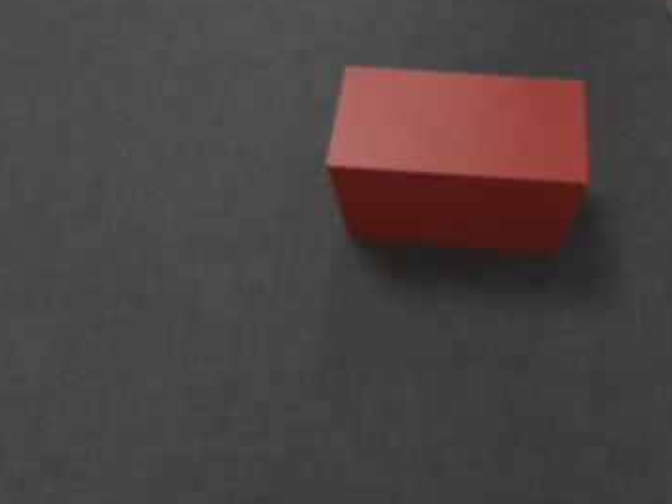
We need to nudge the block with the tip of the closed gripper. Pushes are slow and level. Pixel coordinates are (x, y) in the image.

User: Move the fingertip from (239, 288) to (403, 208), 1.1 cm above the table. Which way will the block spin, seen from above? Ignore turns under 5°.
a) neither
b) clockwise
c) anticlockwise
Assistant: b
